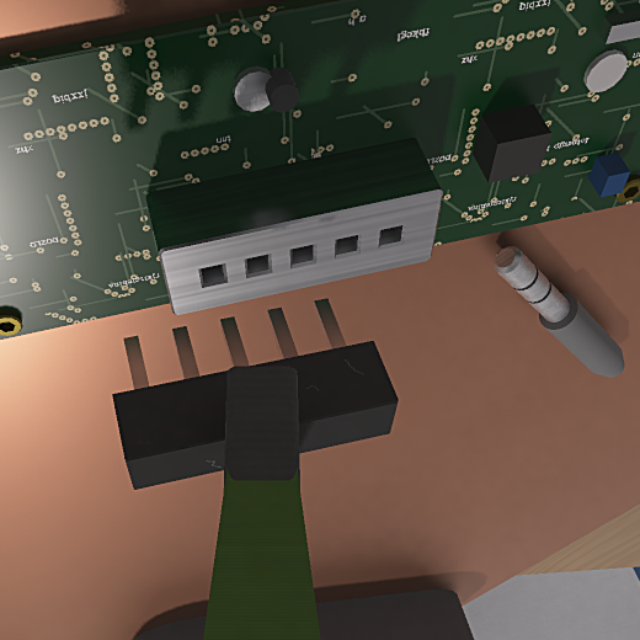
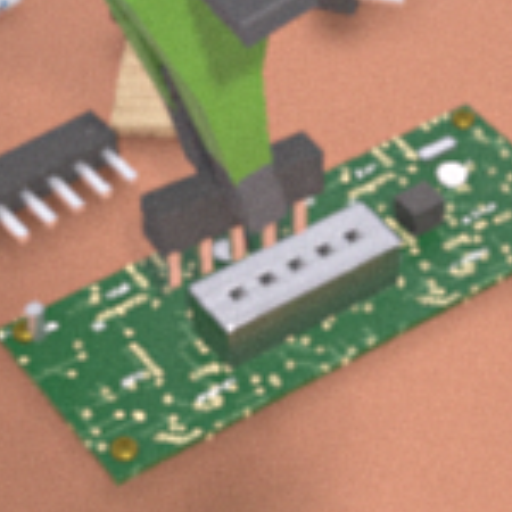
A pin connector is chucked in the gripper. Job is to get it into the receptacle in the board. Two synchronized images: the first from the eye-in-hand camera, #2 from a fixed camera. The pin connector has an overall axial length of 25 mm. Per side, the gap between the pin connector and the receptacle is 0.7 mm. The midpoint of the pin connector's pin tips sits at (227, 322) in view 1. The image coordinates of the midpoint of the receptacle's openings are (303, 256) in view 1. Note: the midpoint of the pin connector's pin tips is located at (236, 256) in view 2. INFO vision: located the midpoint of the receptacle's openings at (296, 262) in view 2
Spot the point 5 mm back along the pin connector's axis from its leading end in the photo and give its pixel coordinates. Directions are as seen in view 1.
(234, 345)

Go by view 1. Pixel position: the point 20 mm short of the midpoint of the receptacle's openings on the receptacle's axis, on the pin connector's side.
(334, 345)

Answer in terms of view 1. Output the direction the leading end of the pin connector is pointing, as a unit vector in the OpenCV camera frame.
[-0.25, -0.84, 0.49]

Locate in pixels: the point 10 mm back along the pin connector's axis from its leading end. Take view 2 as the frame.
(235, 223)

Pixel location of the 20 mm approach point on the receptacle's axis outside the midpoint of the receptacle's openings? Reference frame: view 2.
(294, 199)

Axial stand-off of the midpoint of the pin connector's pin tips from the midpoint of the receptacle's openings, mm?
11.0 mm

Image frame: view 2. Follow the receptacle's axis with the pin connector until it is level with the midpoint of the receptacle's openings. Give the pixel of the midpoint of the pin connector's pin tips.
(238, 290)

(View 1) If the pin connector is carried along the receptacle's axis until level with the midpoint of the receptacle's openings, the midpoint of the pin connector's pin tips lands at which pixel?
(214, 274)

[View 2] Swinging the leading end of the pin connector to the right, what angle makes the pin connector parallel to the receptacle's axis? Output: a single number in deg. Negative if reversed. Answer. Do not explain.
1

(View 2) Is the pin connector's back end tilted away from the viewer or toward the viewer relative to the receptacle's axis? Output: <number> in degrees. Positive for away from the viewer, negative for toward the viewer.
1

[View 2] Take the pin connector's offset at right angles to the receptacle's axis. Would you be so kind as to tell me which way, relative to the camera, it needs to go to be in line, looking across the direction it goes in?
Away from the camera

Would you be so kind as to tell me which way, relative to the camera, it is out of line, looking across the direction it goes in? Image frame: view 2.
Toward the camera

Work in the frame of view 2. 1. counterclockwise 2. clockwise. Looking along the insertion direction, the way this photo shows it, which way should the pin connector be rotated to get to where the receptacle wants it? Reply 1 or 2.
1

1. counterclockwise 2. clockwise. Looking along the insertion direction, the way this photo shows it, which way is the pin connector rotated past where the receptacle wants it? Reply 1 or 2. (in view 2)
2
